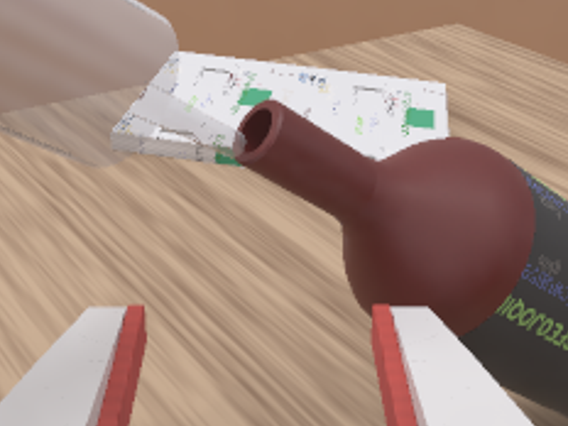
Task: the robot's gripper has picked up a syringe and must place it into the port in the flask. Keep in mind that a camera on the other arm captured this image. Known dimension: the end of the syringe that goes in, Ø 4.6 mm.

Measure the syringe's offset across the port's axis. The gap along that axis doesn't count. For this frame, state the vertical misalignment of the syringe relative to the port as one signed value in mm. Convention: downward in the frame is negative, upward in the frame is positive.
-3 mm
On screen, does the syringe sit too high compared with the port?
No
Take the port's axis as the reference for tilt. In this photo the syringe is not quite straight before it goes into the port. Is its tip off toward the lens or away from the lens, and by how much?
Away from the lens, 14°
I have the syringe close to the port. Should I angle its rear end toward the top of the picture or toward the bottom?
Top
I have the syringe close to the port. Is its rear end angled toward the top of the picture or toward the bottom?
Bottom
